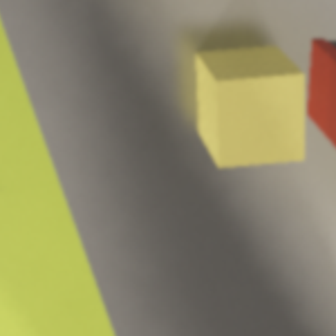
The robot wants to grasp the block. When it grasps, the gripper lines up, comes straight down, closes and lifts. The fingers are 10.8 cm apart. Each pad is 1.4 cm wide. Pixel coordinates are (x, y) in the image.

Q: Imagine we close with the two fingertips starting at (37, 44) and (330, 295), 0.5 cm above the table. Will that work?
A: No.
